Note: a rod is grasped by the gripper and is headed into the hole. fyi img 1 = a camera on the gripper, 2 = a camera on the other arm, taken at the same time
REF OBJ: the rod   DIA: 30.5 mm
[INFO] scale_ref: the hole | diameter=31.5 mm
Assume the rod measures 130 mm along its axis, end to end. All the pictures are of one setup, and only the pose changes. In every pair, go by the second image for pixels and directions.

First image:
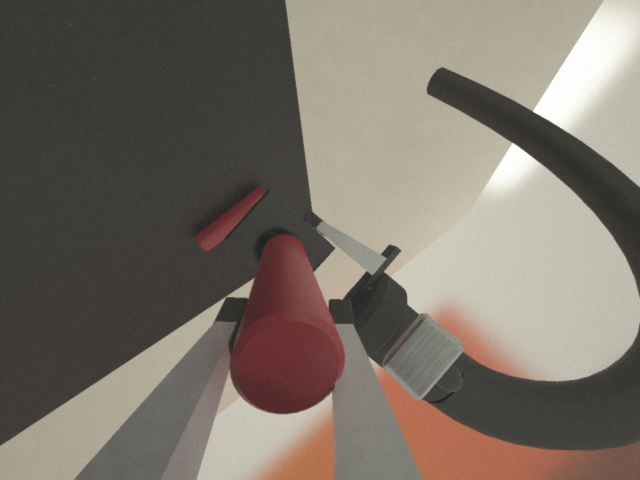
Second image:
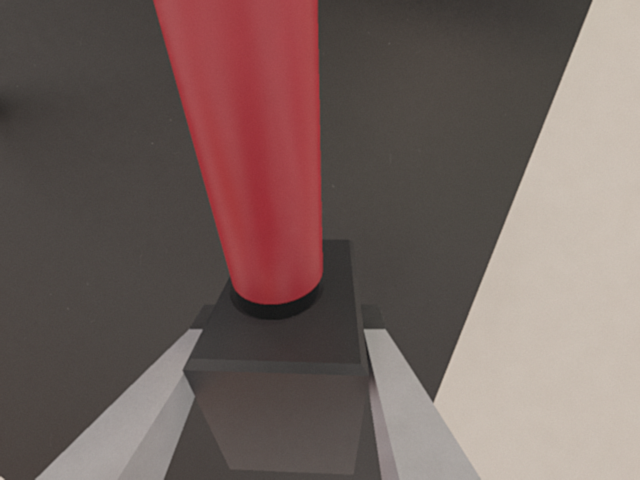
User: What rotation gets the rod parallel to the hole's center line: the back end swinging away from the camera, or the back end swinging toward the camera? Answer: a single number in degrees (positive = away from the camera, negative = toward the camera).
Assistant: 2
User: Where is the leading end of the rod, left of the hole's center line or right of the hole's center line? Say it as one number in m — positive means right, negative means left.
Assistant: 0.001
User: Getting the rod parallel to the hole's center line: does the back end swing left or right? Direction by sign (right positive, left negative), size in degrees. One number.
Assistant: 1

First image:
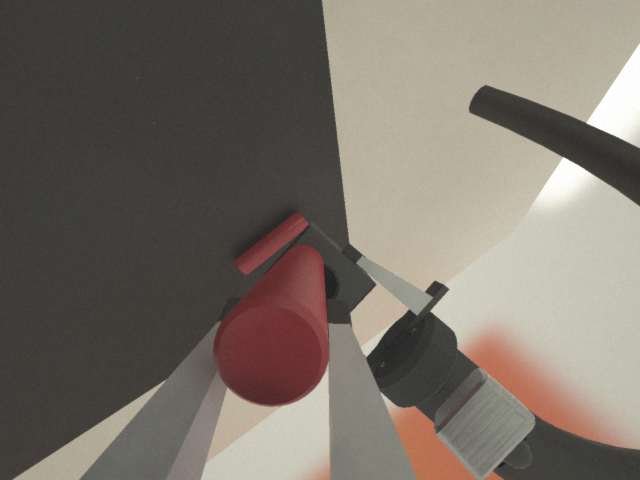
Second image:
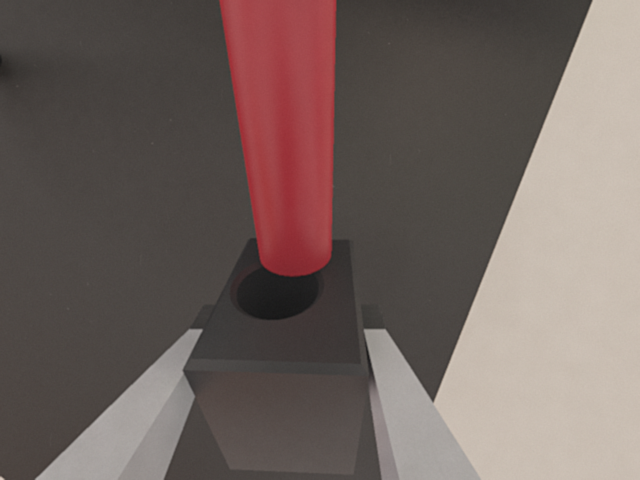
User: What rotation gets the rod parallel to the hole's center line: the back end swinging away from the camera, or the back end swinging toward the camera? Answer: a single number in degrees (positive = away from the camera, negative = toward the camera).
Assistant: 0
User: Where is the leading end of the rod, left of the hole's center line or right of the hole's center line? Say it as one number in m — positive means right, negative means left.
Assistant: 0.008
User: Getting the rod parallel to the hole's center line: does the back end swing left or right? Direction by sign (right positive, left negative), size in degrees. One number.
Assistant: 0

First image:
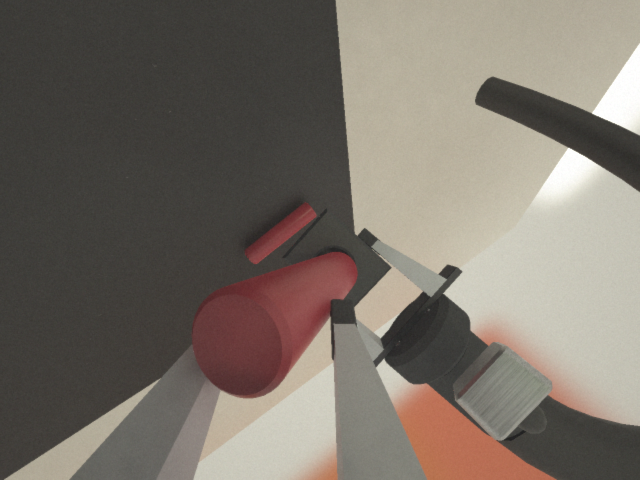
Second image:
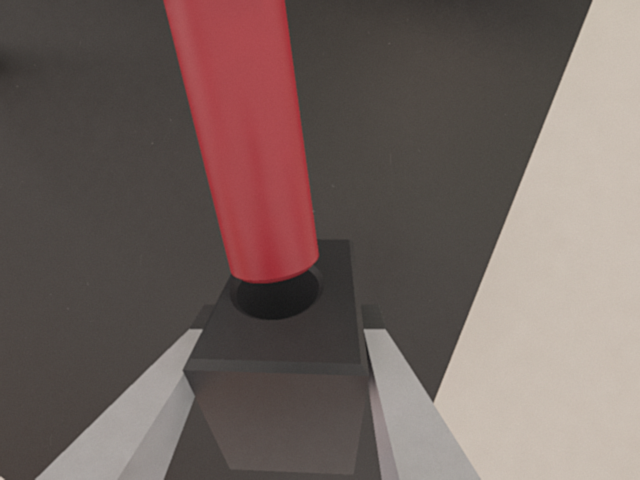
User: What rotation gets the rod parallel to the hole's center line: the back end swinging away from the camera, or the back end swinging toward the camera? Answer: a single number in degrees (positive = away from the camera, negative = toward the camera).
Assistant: -15
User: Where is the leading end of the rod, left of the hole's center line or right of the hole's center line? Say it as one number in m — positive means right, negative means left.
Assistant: 0.000
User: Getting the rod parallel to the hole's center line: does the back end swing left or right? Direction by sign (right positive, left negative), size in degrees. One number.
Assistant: 4

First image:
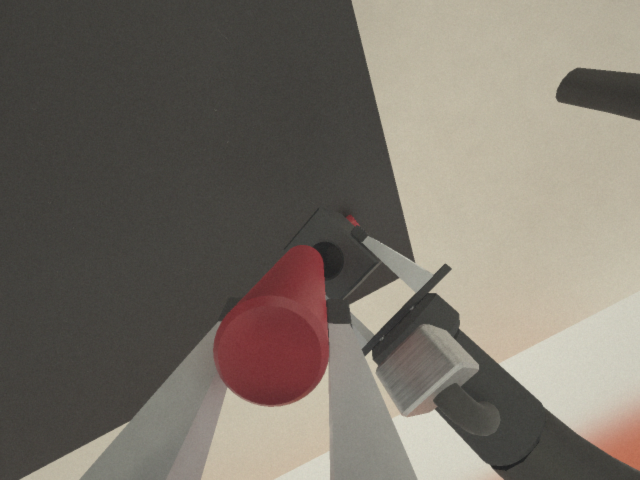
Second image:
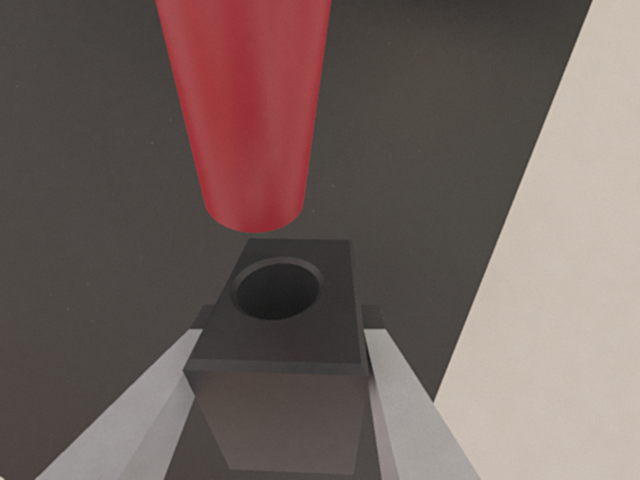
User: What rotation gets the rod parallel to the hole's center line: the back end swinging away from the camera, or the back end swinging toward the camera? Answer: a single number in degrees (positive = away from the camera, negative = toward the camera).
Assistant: 19
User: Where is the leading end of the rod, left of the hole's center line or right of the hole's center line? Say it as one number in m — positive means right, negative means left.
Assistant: -0.004
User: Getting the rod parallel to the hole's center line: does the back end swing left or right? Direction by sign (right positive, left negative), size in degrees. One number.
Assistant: -5

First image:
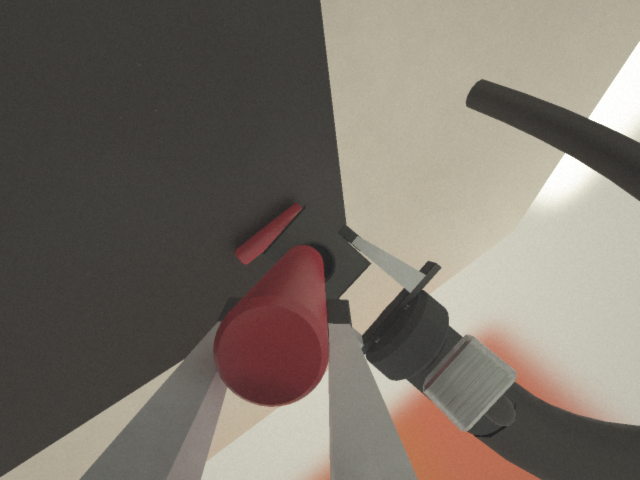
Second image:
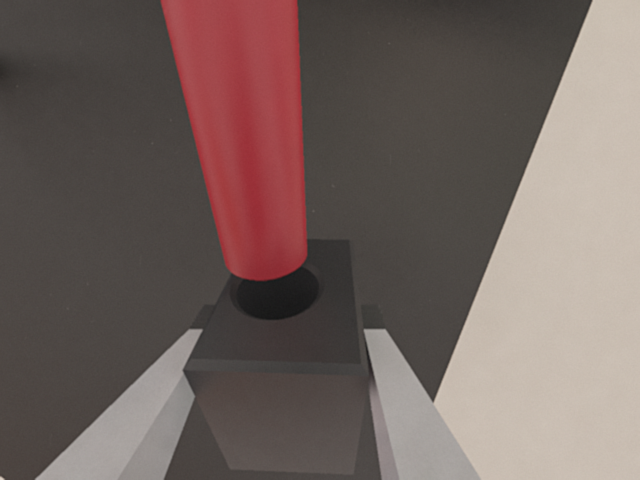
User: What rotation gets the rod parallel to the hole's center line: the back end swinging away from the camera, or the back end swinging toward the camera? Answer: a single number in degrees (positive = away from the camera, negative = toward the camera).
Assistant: 0
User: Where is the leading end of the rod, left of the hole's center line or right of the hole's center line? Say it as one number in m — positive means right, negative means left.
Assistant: -0.003
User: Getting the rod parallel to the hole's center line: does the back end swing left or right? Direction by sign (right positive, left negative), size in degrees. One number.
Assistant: 0
